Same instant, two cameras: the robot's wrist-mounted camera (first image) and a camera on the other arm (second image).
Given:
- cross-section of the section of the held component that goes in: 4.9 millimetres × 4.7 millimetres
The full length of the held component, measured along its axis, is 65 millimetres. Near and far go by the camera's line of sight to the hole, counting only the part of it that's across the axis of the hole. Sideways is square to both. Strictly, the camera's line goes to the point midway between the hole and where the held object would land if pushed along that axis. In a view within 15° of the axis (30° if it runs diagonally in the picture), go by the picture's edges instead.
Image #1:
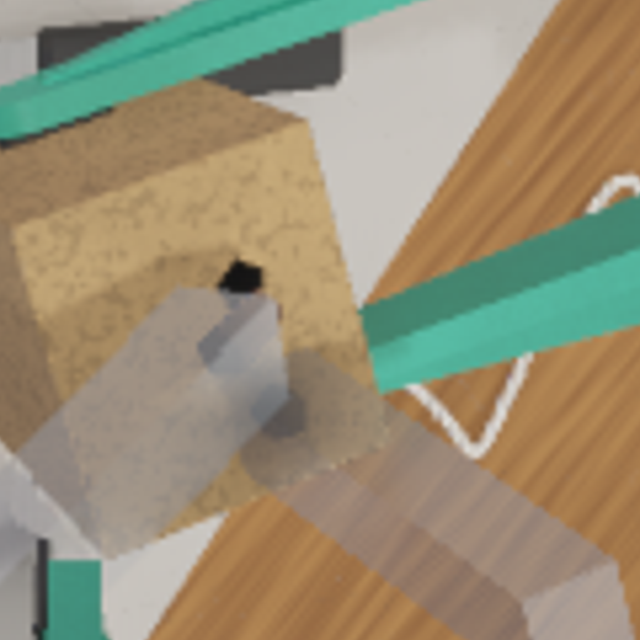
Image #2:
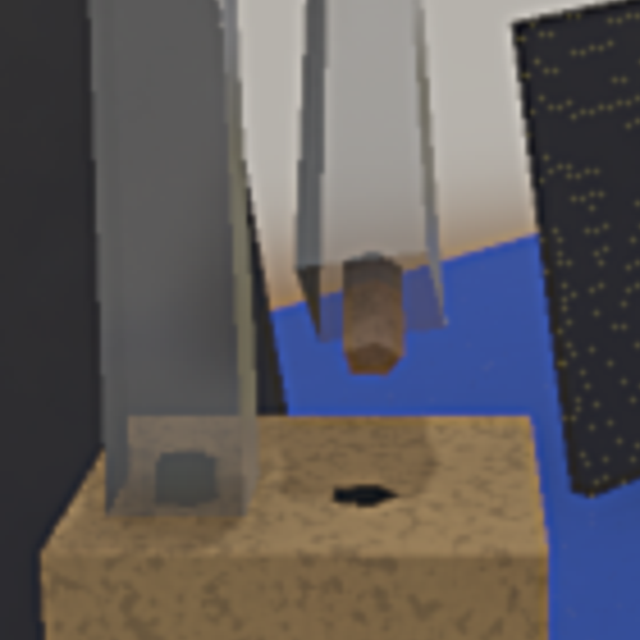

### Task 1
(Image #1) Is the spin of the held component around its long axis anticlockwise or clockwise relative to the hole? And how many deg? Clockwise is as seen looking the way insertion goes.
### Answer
clockwise, 7°

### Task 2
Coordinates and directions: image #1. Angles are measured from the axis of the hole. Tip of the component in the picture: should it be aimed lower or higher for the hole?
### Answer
lower

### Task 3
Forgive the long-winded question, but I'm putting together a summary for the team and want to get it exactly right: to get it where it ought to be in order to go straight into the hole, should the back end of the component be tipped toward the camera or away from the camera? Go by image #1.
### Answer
Away

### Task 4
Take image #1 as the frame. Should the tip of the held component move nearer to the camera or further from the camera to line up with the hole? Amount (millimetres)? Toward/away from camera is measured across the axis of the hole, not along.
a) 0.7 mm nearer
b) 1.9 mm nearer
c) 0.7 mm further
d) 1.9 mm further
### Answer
d
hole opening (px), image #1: (242,285)
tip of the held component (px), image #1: (263,311)
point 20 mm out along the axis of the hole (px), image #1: (324,335)
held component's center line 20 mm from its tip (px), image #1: (165,413)
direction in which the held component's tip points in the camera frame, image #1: [0.52, -0.37, 0.77]
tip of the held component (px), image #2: (372,360)
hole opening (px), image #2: (363,495)
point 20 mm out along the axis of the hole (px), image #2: (359,248)
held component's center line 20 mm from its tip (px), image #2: (369,171)
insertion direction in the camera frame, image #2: [0.00, 0.97, 0.25]
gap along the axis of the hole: 10.5 mm
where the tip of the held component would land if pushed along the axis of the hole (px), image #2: (373,486)
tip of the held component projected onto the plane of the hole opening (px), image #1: (222,285)

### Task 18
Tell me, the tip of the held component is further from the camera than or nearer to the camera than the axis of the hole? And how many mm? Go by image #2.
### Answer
further, 2.0 mm
